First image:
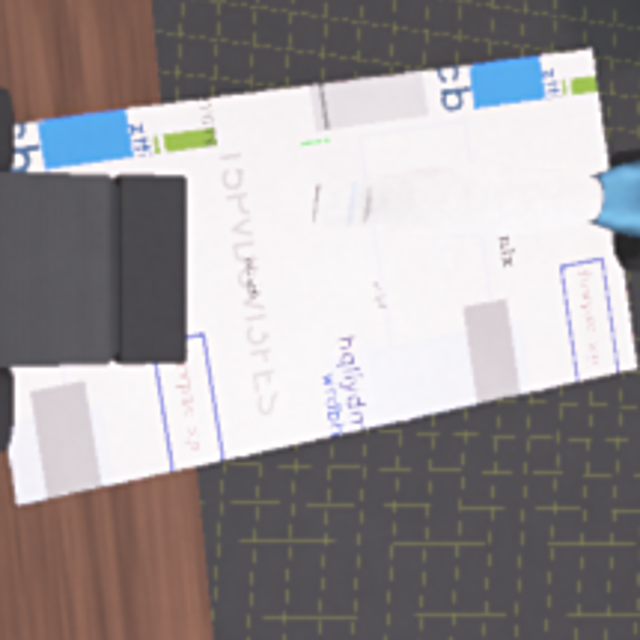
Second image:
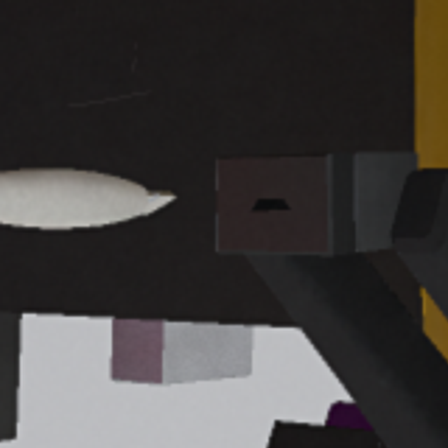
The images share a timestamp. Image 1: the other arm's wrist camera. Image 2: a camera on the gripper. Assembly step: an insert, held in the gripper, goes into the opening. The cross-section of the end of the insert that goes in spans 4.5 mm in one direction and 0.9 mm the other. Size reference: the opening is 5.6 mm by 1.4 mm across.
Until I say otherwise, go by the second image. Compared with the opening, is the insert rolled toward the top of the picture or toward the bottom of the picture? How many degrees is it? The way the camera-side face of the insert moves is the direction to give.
up, 25°
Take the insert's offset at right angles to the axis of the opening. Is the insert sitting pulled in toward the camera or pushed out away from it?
Pushed out away from the camera, 6.0 mm.
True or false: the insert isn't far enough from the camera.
False
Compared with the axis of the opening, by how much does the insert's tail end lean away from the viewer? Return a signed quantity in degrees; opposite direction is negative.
1
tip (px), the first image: x=315, y=202
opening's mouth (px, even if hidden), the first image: x=174, y=269
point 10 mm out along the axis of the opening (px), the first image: x=285, y=269
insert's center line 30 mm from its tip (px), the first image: x=608, y=198
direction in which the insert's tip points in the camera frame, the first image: [-0.95, 0.03, -0.30]
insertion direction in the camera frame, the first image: [-0.97, 0.00, -0.25]
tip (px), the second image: x=161, y=202
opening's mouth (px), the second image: x=270, y=204
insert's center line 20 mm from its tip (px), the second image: x=34, y=197
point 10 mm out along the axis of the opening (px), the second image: x=222, y=207
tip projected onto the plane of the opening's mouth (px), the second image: x=227, y=198
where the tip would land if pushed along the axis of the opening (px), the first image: x=172, y=201
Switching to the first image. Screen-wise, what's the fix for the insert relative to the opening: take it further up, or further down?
Take it further down on the screen.
